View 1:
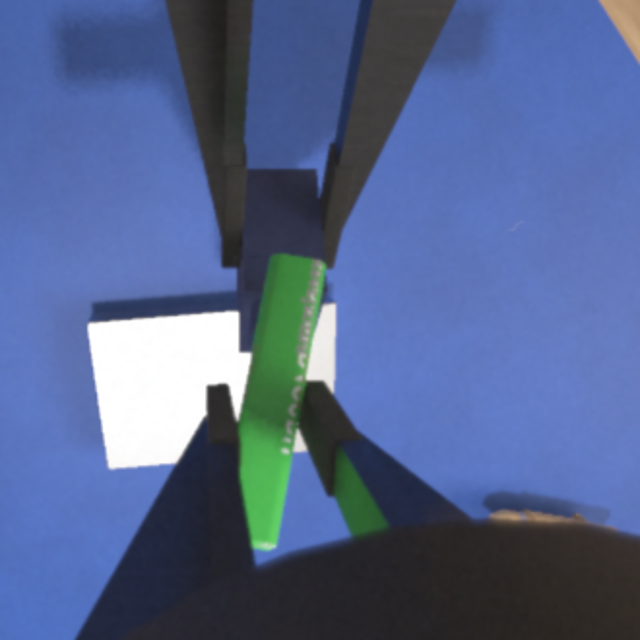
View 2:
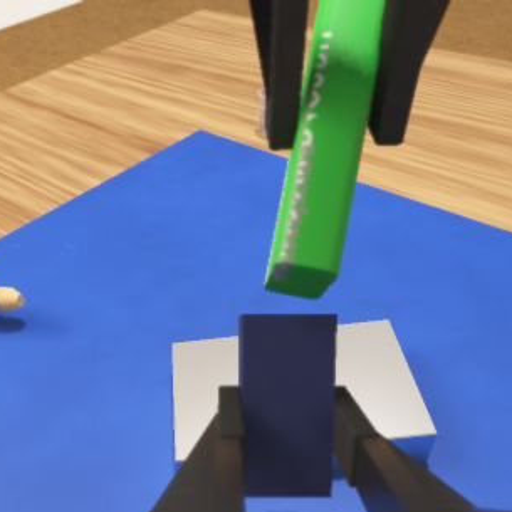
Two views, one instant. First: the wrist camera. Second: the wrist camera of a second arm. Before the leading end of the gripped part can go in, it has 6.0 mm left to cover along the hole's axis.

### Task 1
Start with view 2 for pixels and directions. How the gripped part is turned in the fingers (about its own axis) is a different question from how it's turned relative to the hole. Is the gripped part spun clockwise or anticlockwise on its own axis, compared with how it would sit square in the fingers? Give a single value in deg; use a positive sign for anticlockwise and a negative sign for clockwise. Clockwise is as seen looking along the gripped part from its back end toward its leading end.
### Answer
2
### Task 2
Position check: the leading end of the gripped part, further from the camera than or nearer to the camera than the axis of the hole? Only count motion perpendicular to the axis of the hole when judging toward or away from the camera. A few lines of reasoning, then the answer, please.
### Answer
View 2: leading end at (298, 282), hole at (282, 314)
View 1: leading end at (293, 280), hole at (278, 325)
Let g be the gap along the axis, d the offset away from view 2's camera, and s the offset to the right in view 2
s ≈ 3.5 mm
In view 2 it looks 6.5 mm out along the axis: 1.0 g - 0.02 d = 6.5
In view 1 it looks -10.4 mm out along the axis: 0.83 g + 0.54 d - 0.15 s = -10.4
Solving: g = 6.0 mm, d = -27.4 mm
Final answer: nearer
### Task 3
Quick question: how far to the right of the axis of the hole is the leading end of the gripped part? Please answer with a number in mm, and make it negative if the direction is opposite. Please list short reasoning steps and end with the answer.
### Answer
Leading end at (298, 282), hole at (282, 314)
Gap along the axis ≈ 6.0 mm
Pushed straight in, it lands at (297, 312)
Its miss has a component of 15.1 px to the right
Scale that way ≈ 4.32 px/mm
Offset = 15.1 / 4.32 = 3.5 mm
Final answer: 3.5
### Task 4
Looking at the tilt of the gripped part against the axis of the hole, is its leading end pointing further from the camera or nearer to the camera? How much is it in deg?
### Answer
12° nearer
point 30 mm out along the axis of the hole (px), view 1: (283, 420)
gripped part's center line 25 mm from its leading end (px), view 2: (320, 165)
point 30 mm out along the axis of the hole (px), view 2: (284, 193)
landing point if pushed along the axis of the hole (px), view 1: (292, 260)
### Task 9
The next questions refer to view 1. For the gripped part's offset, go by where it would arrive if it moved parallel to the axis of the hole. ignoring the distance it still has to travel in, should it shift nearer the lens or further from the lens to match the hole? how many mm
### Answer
further from the lens, 27.3 mm
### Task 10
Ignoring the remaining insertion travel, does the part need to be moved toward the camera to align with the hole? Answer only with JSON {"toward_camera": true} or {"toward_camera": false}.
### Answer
{"toward_camera": false}
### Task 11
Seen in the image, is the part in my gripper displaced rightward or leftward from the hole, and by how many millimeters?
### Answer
Rightward, 4.3 mm
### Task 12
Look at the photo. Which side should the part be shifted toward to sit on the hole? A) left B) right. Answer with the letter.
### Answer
A
